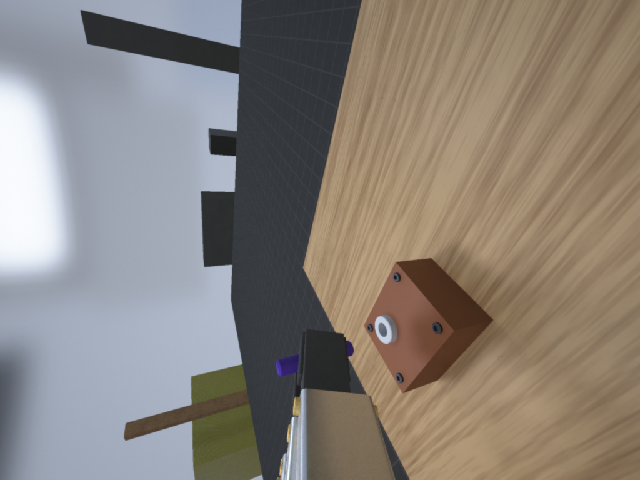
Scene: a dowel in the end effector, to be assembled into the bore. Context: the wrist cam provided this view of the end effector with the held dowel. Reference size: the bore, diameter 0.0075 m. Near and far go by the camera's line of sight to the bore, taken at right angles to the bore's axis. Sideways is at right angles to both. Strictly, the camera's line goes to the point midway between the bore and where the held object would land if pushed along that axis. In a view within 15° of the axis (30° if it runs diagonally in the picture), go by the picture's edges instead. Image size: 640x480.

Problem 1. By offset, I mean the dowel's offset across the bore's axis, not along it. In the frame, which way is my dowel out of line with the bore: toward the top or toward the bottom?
bottom
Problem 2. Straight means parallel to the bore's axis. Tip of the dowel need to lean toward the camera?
No
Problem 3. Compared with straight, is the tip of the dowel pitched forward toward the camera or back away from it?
The tip is pitched forward toward the camera.
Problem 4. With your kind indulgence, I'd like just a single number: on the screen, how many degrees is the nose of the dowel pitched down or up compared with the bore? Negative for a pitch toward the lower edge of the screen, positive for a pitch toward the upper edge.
+2°
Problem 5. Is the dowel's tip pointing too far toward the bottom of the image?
No
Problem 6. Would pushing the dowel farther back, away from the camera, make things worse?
No
